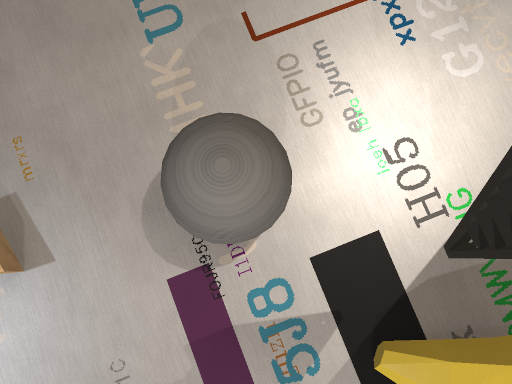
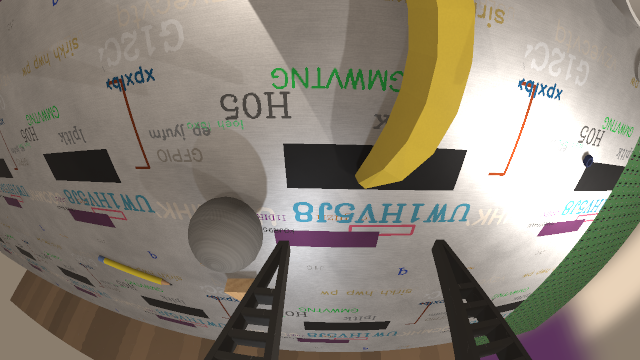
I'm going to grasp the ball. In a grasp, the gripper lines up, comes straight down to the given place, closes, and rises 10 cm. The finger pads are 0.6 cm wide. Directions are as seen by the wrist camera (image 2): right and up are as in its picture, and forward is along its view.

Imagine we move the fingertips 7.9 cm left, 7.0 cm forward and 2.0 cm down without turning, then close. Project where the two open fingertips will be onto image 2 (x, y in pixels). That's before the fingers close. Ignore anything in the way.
(190, 243) and (264, 250)

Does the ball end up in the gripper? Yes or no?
Yes

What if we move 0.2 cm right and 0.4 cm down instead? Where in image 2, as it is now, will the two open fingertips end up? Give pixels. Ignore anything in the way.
(296, 256) and (438, 254)

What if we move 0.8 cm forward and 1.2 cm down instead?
(292, 269) and (423, 267)
